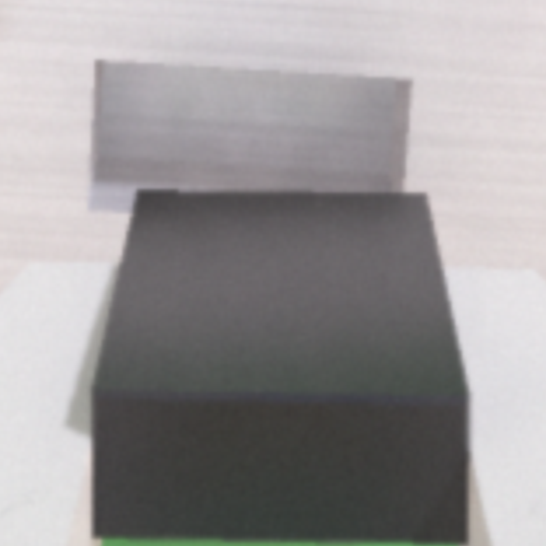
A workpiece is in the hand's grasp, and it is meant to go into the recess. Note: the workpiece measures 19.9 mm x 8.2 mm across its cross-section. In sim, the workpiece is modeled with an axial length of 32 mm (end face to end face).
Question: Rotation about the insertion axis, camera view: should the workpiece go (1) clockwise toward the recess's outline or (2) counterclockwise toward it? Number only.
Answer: 1
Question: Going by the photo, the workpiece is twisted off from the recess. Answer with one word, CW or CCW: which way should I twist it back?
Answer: CW
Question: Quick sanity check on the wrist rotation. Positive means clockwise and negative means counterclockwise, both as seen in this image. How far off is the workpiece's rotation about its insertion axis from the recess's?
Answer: -3.4°
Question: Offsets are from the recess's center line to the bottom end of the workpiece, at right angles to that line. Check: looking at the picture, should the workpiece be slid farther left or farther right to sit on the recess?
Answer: Farther left
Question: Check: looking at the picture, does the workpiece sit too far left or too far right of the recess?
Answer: Too far right
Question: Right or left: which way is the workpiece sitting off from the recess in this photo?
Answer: right
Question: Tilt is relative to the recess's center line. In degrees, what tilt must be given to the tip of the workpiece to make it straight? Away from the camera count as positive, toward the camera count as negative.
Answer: -1.6°
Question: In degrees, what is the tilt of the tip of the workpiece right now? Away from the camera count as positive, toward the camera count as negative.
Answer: +1.6°
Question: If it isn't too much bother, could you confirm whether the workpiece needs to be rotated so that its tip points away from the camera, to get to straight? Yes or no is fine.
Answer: No
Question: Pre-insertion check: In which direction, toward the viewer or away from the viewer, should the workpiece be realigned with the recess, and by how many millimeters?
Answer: Toward the viewer, 4.2 mm
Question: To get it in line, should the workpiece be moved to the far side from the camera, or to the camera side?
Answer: To the camera side, 4.2 mm.
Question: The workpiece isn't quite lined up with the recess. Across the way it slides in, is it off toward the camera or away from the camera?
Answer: away
